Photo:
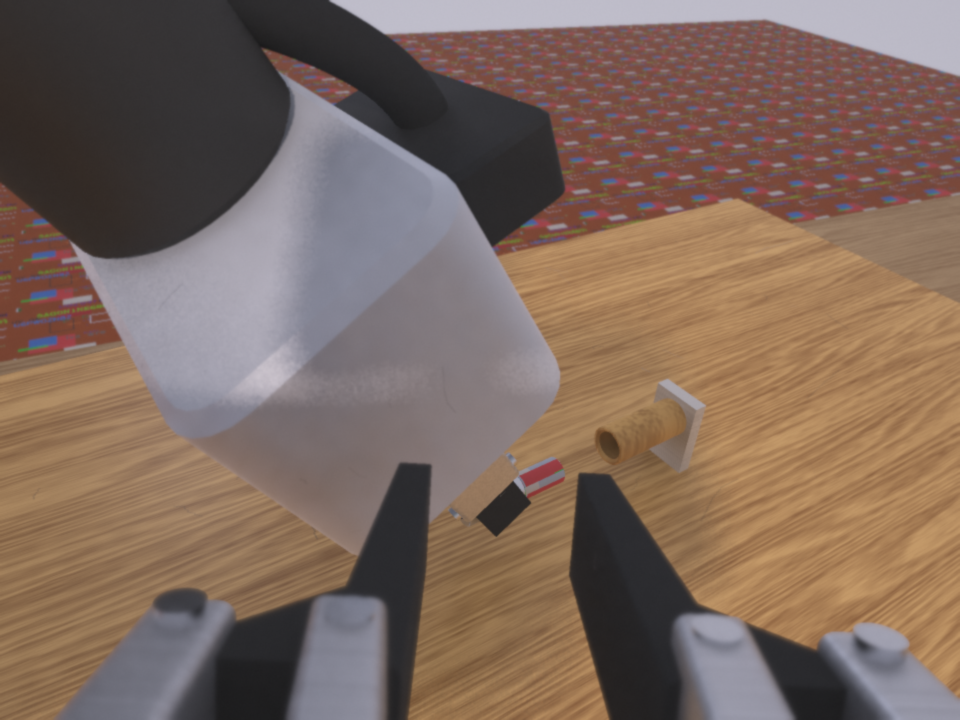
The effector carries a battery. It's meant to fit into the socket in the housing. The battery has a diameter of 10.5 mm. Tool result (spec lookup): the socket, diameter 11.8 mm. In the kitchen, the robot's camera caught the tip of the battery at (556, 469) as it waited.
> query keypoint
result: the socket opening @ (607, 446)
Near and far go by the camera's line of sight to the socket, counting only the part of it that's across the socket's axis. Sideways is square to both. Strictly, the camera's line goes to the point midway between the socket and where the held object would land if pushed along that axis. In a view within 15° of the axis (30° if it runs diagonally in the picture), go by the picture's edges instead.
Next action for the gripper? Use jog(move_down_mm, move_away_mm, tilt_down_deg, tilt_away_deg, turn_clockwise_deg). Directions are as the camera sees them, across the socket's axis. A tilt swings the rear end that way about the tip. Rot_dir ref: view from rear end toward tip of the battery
jog(0.1, -0.3, 0, 0, 0)
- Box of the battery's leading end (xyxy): [548, 457, 565, 481]
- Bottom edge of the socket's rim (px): (613, 459)
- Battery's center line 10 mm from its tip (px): (536, 478)
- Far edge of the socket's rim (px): (599, 449)
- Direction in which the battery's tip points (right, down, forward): [0.82, -0.29, 0.49]
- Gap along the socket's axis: 26 mm
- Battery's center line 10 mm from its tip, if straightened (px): (536, 478)
